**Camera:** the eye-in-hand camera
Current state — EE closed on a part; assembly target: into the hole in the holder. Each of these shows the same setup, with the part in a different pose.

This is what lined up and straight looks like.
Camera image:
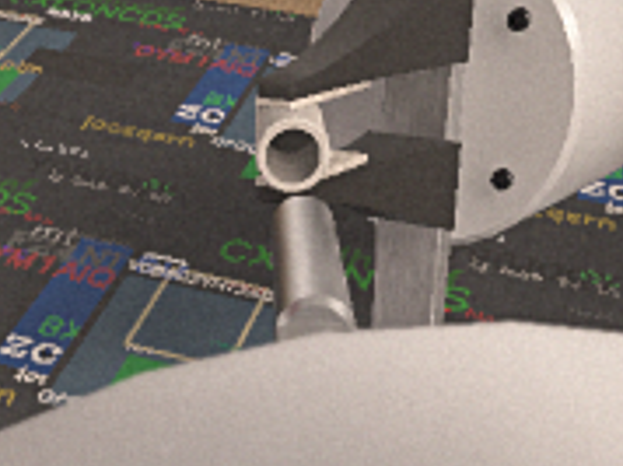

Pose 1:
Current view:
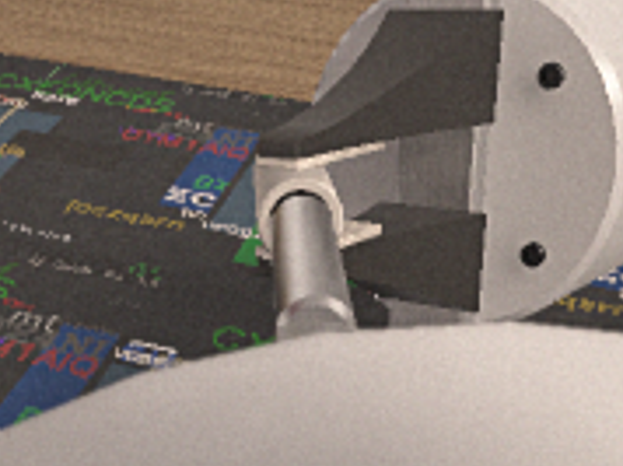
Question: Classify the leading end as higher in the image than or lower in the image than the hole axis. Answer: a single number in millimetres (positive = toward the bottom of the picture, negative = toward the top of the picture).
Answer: -1.4
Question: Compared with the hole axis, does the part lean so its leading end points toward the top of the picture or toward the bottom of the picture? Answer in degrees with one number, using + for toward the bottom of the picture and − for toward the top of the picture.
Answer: -4
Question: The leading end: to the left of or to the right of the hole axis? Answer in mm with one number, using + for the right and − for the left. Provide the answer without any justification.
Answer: -0.3
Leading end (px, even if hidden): (301, 224)
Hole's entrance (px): (300, 222)
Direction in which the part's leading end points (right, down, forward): [0.08, -0.46, 0.88]
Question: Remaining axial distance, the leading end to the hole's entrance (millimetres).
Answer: Can't tell exactly from nearly end-on: roughly 2 to 23 mm. A look from the side would settle it.

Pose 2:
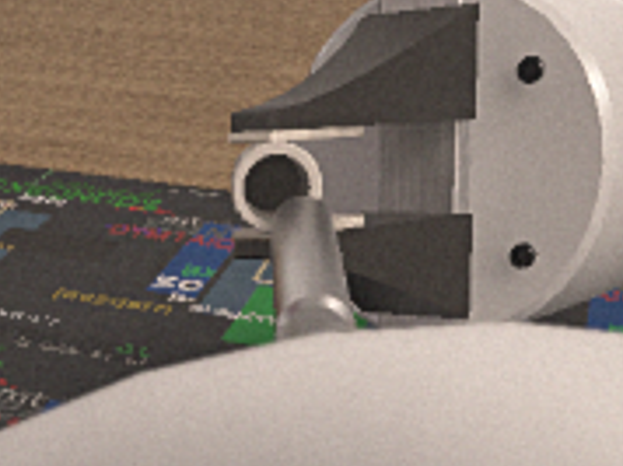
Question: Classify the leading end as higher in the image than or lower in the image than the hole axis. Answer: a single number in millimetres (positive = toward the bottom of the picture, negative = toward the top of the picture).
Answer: 5.3
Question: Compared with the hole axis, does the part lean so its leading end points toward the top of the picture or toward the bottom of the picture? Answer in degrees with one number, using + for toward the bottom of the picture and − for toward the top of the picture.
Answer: -12
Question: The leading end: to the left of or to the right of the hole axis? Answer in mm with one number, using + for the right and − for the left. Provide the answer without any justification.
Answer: 3.9
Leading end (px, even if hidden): (301, 224)
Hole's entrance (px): (276, 188)
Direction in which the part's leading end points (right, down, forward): [0.08, -0.46, 0.88]
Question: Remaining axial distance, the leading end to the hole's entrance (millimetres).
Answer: Can't tell exactly from nearly end-on: roughly 0 to 15 mm. A look from the side would settle it.

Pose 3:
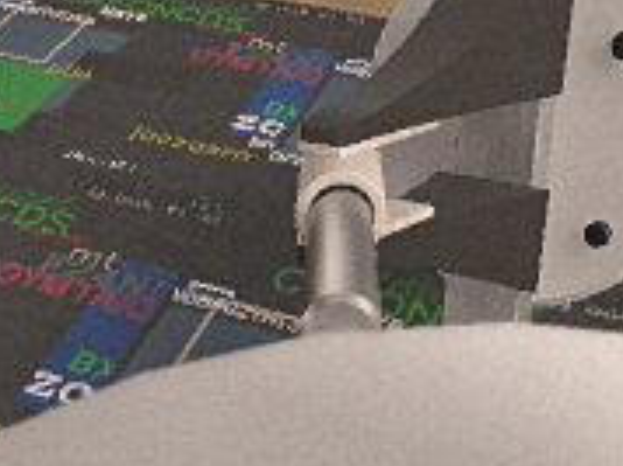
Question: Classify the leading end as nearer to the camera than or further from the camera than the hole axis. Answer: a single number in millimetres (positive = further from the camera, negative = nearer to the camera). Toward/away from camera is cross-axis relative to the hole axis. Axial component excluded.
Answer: 0.0
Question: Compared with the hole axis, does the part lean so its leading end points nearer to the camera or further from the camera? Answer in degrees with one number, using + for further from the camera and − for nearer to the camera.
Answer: 0
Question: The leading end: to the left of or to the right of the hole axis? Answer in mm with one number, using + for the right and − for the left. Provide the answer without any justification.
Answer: 0.0
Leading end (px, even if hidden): (340, 220)
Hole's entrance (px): (340, 216)
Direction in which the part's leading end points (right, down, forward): [0.14, -0.47, 0.87]
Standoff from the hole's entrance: 1.8 mm
